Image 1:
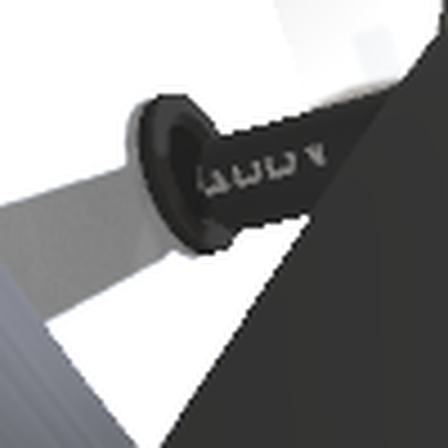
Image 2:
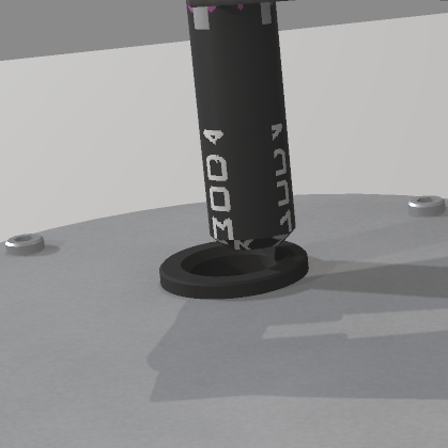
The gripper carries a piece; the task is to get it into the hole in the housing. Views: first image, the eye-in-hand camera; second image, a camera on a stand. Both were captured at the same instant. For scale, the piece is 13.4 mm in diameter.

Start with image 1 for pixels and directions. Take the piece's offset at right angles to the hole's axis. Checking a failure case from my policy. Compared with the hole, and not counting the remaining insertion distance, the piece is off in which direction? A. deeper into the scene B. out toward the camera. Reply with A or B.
B

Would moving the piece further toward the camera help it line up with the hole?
No

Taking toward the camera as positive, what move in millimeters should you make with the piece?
-2.3 mm

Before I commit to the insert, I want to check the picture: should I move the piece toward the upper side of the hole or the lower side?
Move it toward the upper side in the picture.

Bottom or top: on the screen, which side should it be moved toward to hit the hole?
top

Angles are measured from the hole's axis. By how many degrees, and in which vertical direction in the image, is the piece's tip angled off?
4° up

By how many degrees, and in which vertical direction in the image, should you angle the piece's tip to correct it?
4° down

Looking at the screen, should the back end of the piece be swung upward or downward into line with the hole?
upward

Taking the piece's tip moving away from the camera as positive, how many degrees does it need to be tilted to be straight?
2°

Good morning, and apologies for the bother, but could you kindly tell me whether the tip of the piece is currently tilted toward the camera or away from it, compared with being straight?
Toward
